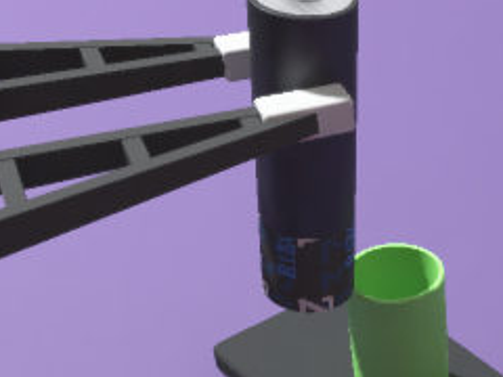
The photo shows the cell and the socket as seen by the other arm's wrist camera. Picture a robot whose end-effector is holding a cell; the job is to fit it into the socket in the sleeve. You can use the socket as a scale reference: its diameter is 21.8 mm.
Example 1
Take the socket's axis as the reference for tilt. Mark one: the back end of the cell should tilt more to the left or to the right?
left
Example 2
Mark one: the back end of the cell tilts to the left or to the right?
right
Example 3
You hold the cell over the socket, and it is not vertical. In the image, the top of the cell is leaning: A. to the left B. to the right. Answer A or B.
B
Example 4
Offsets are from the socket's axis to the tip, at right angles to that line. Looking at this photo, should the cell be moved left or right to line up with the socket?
It should be moved right.
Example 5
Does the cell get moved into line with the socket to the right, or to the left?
right
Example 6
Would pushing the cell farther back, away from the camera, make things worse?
No
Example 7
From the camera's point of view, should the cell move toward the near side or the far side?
Toward the far side.
